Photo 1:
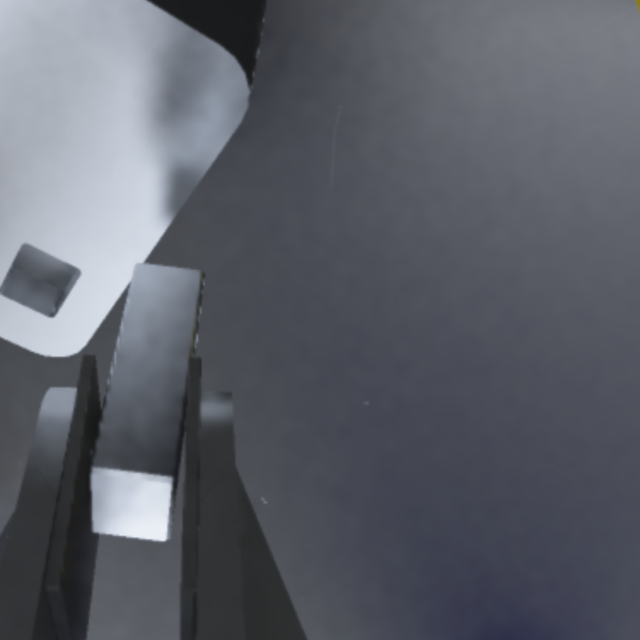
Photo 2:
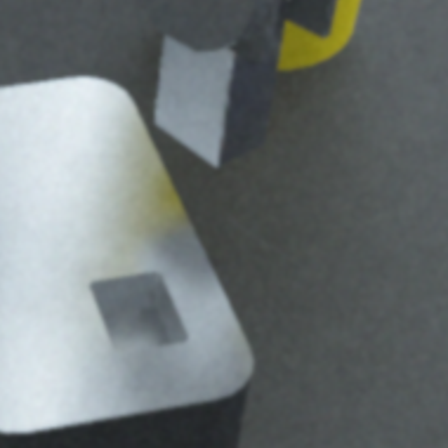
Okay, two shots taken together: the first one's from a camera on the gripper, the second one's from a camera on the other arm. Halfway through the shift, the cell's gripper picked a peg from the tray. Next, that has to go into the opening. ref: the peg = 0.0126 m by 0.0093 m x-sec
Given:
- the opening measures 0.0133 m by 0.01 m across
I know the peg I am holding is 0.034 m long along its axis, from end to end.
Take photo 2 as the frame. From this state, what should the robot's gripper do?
Tilt the peg's tail end 3° to the near side, pivoting on its leading end. Twist it 24° clockwise, as seen from its tail end. Shift the peg 7 mm left and 24 mm to the near side. Then guide it straight in.
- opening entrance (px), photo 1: x=39, y=282
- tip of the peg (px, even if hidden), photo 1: x=167, y=299
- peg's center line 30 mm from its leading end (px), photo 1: x=135, y=480
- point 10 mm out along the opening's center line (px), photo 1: x=20, y=327
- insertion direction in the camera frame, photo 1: [0.15, -0.74, 0.65]
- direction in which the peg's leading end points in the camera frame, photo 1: [0.10, -0.73, 0.68]
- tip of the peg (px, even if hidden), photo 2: x=209, y=134
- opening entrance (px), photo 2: x=138, y=311
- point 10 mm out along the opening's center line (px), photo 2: x=143, y=255
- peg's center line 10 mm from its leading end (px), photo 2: x=217, y=73
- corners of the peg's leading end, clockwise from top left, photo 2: x=157, y=124, x=202, y=104, x=261, y=145, x=216, y=167
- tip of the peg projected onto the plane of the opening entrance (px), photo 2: x=201, y=195
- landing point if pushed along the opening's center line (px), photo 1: x=180, y=247

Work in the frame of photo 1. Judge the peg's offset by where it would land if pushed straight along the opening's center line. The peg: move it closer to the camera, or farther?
Farther

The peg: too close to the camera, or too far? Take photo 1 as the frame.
Too close

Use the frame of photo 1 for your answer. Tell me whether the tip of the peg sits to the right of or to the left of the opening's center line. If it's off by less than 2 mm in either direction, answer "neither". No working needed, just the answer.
right

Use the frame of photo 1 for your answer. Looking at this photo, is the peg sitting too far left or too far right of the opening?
It's sitting too far right.
